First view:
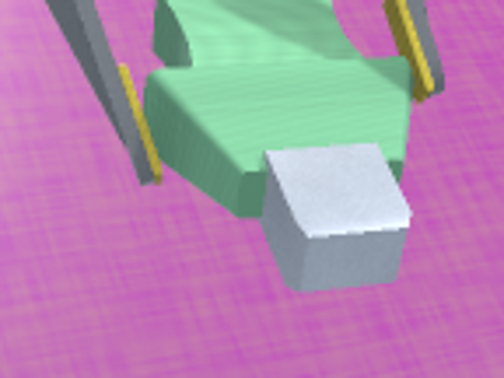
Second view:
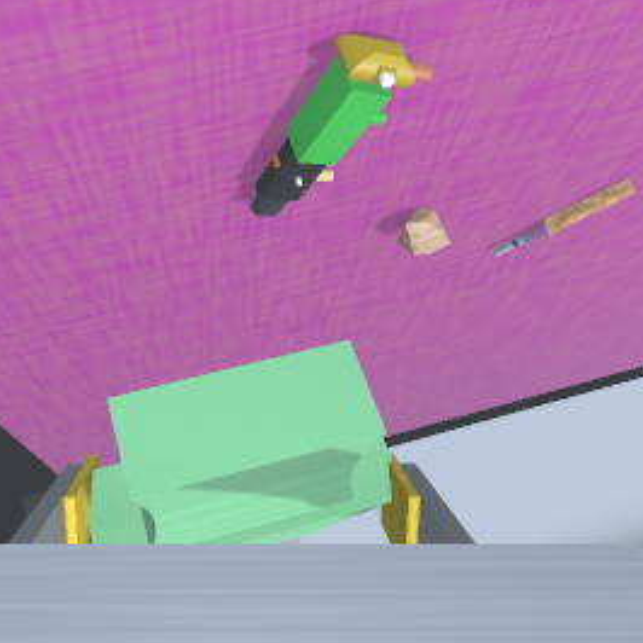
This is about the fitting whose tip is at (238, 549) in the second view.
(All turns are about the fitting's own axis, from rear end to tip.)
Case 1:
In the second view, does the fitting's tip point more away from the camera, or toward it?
Away

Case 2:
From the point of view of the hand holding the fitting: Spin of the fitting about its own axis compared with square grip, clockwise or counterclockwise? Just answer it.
Counterclockwise

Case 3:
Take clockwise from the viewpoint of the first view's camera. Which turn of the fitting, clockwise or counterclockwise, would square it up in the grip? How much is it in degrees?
Counterclockwise, 16°

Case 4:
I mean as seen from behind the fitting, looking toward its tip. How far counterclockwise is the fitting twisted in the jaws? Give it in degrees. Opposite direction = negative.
16
